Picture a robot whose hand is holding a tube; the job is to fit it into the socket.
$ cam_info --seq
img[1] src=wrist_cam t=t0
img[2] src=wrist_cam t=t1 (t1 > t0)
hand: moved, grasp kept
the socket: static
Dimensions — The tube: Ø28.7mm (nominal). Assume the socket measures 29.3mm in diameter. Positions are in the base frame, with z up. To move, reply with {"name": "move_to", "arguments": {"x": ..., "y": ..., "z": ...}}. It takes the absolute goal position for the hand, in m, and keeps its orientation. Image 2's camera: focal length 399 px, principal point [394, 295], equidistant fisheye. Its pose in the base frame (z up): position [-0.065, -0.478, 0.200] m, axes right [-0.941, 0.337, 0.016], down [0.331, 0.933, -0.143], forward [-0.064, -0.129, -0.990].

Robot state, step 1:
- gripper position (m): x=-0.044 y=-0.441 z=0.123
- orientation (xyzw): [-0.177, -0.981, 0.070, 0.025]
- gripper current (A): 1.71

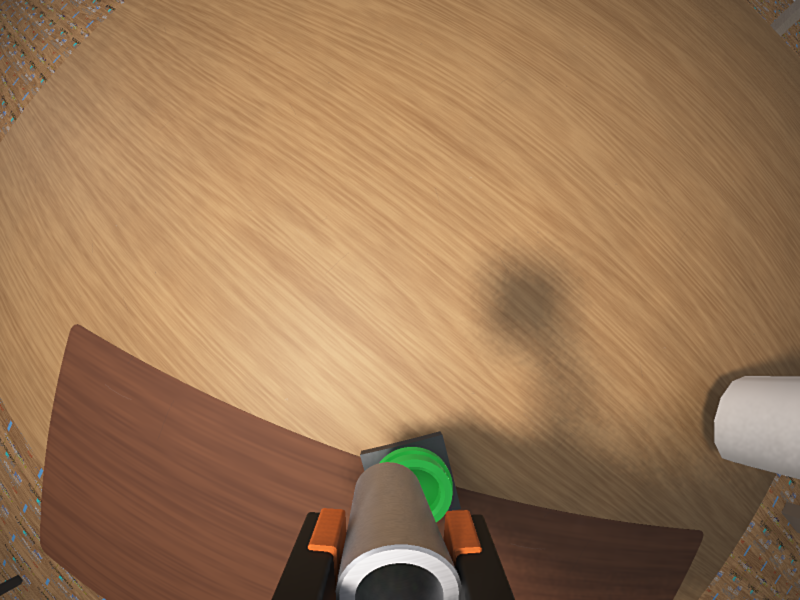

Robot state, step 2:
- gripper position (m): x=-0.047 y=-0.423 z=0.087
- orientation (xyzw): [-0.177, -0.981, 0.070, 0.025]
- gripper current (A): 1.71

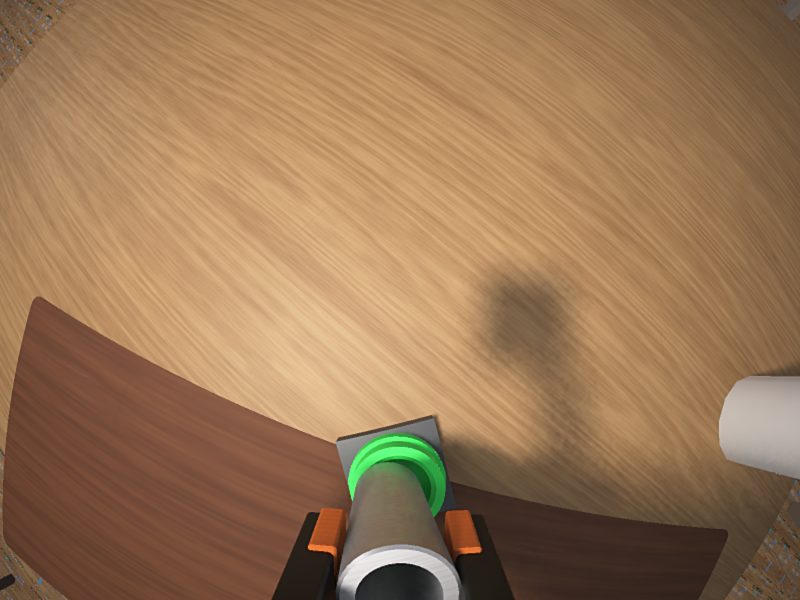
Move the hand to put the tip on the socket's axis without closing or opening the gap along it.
{"name": "move_to", "arguments": {"x": -0.051, "y": -0.422, "z": 0.087}}

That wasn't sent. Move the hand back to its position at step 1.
{"name": "move_to", "arguments": {"x": -0.044, "y": -0.441, "z": 0.123}}

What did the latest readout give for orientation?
[-0.177, -0.981, 0.070, 0.025]
